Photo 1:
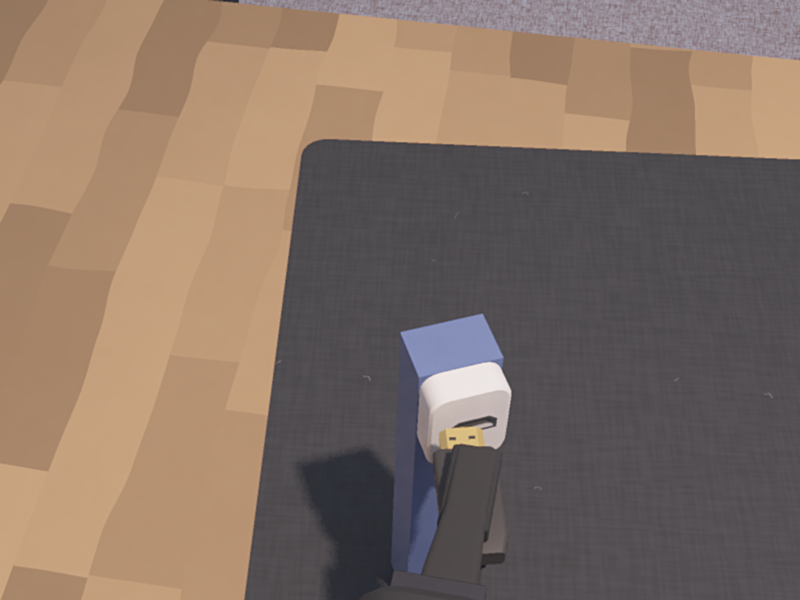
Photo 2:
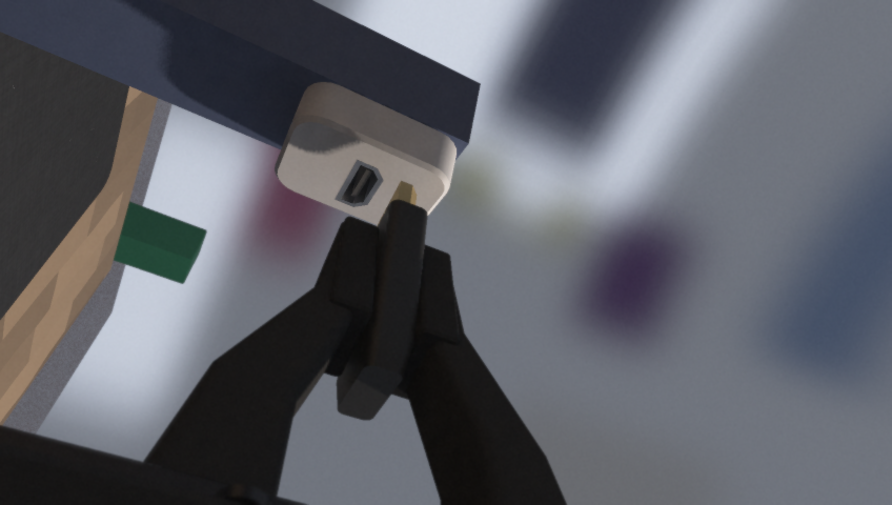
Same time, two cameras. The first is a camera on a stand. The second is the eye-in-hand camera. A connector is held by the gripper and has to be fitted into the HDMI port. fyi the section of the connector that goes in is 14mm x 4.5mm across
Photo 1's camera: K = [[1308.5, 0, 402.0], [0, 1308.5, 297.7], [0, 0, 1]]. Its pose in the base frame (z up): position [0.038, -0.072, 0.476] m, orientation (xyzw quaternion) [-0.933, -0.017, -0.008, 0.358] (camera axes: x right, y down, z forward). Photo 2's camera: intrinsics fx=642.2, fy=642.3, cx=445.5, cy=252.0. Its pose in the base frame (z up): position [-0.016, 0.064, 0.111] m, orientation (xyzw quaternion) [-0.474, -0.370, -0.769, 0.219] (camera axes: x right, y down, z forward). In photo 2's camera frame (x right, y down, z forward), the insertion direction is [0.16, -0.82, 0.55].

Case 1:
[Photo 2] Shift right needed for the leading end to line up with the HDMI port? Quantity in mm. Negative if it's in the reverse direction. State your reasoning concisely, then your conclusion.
Leading end at (398, 206), HDMI port at (360, 186)
Gap along the axis ≈ 6.4 mm
Pushed straight in, it lands at (404, 183)
Its miss has a component of 41.4 px right
Scale that way ≈ 4.51 px/mm
Offset = 41.4 / 4.51 = 9.2 mm
Answer: -9.2
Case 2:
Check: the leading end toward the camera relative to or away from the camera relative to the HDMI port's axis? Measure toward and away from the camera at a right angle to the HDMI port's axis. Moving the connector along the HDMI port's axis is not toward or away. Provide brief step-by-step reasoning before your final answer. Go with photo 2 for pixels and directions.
Photo 2: leading end at (398, 206), HDMI port at (360, 186)
Photo 1: leading end at (460, 431), HDMI port at (473, 425)
Let g be the gap along the axis, d the offset away from photo 2's camera, and s the offset to the right in photo 2
s ≈ 9.2 mm
In photo 2 it looks 1.6 mm out along the axis: 0.8 g + 0.6 d - 0.02 s = 1.6
In photo 1 it looks -4.4 mm across the axis (right is positive): 0.99 d + 0.11 s = -4.4
Solving: g = 6.3 mm, d = -5.5 mm
Answer: Toward
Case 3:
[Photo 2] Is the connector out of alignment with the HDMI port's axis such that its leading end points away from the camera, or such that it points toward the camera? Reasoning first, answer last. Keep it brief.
If it were straight, the connector would be seen about 54° from end-on
It's seen about 41° from end-on
Its back end leans 54 - 41 = 13° toward the camera, so its leading end points away from the camera
Answer: Away
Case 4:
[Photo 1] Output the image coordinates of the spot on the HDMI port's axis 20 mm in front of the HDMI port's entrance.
(494, 474)
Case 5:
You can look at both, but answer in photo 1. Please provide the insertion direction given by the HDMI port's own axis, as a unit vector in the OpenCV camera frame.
[-0.30, -0.71, 0.63]
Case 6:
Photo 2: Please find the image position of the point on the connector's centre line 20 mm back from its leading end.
(387, 273)
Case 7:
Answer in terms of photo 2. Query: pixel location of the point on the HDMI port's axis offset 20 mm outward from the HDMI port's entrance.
(338, 259)
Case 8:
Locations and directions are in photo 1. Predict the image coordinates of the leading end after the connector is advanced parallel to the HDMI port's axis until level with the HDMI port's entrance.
(454, 416)
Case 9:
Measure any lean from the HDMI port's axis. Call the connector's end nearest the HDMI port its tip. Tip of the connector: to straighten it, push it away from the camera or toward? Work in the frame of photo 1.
Toward
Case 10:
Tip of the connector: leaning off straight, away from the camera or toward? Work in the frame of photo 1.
Away
